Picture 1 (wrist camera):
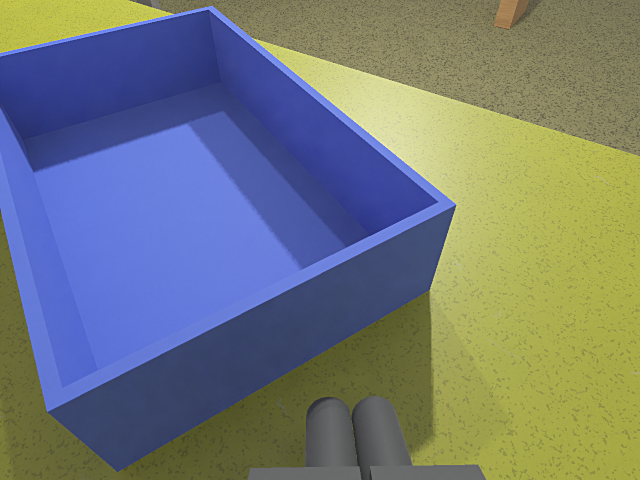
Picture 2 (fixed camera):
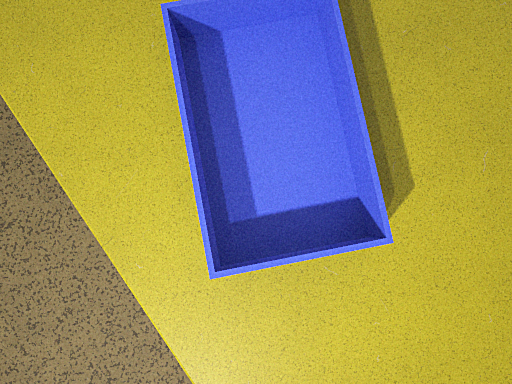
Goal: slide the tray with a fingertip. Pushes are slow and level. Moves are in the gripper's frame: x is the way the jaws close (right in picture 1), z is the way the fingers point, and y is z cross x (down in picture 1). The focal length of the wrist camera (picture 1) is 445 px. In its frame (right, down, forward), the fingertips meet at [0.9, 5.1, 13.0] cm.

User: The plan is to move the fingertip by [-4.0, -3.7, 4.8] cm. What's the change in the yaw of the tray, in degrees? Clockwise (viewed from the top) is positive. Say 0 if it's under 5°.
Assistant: 0

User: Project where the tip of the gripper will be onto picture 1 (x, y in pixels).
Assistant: [236, 256]

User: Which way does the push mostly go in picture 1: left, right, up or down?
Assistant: up

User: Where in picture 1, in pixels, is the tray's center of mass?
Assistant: [183, 180]

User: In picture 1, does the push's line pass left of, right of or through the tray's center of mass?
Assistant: Through it

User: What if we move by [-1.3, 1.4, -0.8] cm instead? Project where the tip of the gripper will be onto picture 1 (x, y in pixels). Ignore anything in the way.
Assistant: [305, 479]

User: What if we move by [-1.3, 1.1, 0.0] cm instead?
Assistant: [308, 450]

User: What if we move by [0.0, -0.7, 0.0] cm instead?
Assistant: [350, 390]
